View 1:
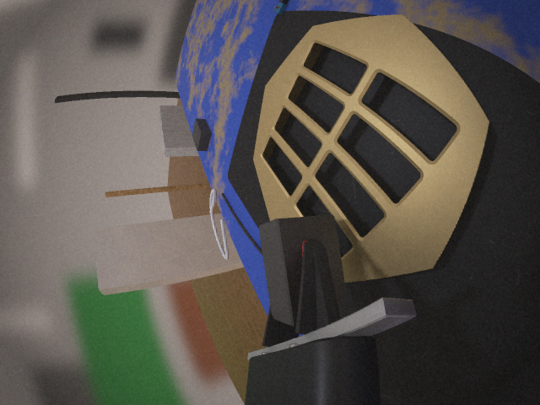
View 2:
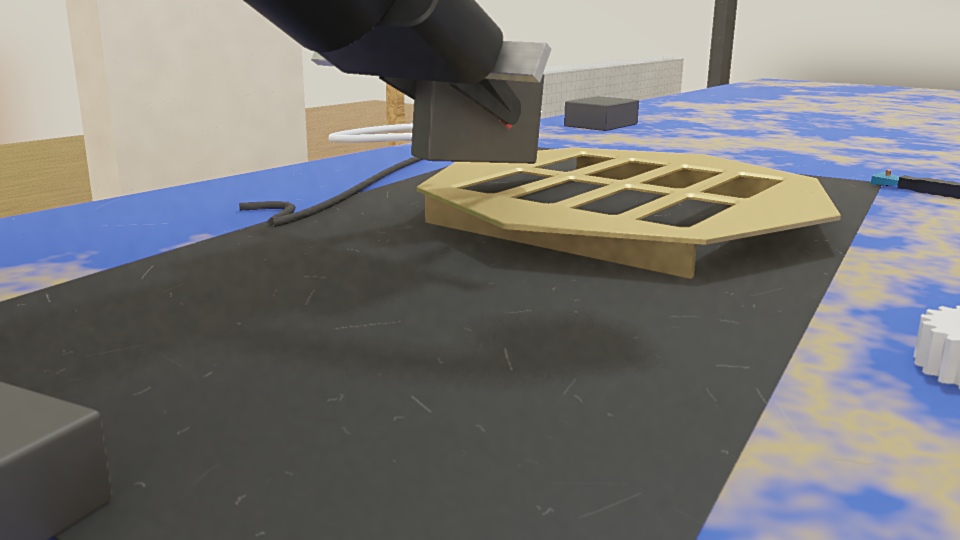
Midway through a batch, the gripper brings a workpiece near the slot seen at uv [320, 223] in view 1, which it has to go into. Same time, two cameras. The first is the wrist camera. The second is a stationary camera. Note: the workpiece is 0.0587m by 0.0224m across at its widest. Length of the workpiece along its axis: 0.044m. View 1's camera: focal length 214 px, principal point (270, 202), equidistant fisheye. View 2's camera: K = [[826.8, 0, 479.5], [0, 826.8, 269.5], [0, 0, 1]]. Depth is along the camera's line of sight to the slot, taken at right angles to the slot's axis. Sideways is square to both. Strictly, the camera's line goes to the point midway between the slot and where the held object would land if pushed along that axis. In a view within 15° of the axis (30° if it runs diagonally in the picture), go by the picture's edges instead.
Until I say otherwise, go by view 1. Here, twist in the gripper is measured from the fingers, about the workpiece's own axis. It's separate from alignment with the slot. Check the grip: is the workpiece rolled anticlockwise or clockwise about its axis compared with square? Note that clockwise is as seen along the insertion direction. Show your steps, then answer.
Across its leading end, its midline runs from (323, 219) to (335, 300)
Square in the fingers, that would run from (311, 226) to (349, 297)
So it's rolled about 27° clockwise
Final answer: clockwise

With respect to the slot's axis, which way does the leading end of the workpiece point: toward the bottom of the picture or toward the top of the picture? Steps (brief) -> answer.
Leading end at (330, 260)
30 mm back along its center line: (294, 269)
If it were straight, that would be at (296, 274)
The difference has a component of 5.0 px toward the top of the picture
At about 1.68 px/mm, that's 5.0 / 1.68 = 3.0 mm
Its rear end leans asin(3.0 / 30) = 6° that way, so its leading end points toward the bottom of the picture
Final answer: down

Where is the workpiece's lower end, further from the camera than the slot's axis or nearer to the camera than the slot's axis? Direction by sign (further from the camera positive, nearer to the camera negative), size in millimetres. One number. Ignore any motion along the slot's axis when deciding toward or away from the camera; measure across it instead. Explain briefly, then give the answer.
View 1: leading end at (330, 260), slot at (320, 223)
View 2: leading end at (474, 159), slot at (506, 179)
Let g be the gap along the axis, d the offset away from view 1's camera, and s the offset downward in view 1
s ≈ 27.4 mm
In view 1 it looks -0.9 mm out along the axis: 0.69 g + 0.72 d - 0.09 s = -0.9
In view 2 it looks 9.4 mm out along the axis: 0.98 g + 0.17 d - 0.11 s = 9.4
Solving: g = 14.7 mm, d = -12.0 mm
Final answer: -12.0

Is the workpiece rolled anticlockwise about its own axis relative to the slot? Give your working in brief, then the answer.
Across its leading end, its midline runs from (323, 219) to (335, 300)
Matched to the slot, that would run from (311, 226) to (349, 297)
So it's rolled about 27° clockwise
Final answer: no

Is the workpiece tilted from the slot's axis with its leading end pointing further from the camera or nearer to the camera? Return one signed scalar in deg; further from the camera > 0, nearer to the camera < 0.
-2

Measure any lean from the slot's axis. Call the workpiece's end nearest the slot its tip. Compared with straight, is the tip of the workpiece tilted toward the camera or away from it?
The tip is tilted 2° toward the camera.
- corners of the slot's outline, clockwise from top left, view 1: (307, 184), (352, 246), (333, 264), (294, 204)
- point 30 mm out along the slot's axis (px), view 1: (290, 230)
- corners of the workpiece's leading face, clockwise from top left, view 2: (412, 155), (514, 158), (534, 163), (428, 161)
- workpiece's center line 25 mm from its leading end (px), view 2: (478, 107)
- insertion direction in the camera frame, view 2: [-0.01, 0.95, 0.31]
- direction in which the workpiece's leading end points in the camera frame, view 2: [-0.08, 0.97, 0.23]
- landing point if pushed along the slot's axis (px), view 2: (473, 189)
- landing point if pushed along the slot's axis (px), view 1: (343, 254)

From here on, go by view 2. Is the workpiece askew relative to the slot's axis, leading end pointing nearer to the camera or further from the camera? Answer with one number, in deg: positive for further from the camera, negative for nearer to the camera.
-5

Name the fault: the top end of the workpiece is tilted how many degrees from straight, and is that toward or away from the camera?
5 degrees away from the camera
